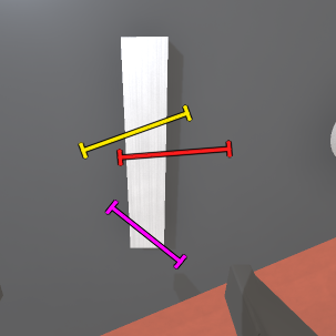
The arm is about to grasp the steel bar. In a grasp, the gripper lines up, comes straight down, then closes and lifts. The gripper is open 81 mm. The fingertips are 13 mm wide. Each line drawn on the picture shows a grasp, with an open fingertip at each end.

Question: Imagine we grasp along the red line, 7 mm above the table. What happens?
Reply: It's held firmly, and lifts cleanly.
